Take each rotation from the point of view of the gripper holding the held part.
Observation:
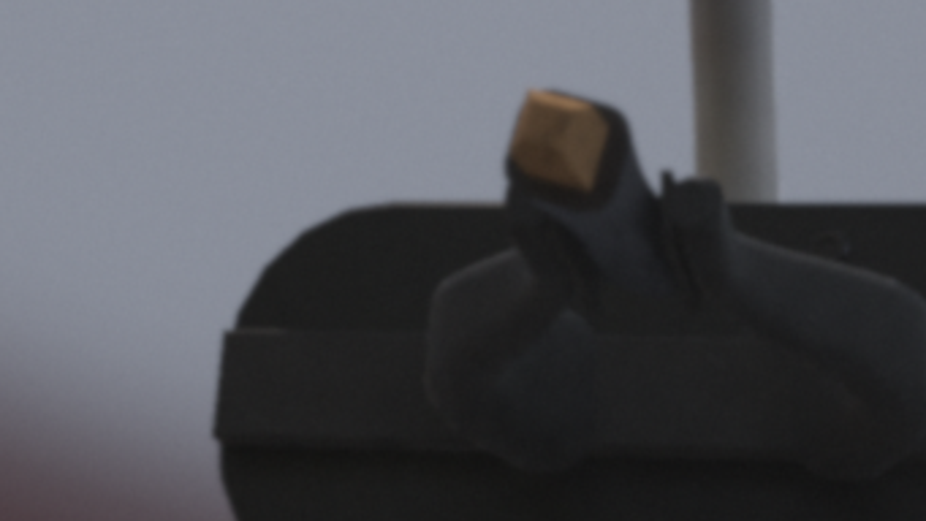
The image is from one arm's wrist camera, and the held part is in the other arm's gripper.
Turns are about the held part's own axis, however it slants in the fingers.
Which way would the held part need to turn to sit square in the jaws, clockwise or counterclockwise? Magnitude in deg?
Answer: 16° clockwise
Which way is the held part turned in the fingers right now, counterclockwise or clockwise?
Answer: Counterclockwise
